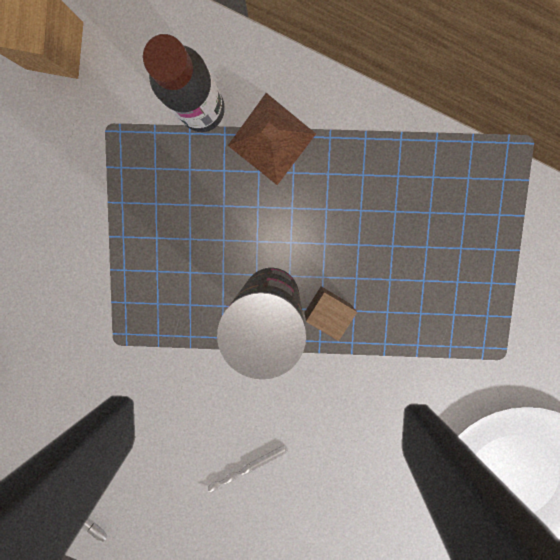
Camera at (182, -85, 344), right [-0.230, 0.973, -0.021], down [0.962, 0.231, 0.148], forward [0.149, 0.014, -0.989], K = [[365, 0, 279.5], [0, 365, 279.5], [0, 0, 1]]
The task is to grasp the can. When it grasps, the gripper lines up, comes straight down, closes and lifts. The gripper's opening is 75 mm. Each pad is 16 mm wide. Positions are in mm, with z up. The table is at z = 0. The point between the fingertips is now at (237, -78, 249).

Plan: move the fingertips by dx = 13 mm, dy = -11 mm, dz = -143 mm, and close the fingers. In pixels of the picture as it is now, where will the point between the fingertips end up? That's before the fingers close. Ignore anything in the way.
(259, 323)

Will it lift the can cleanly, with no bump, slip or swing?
Yes
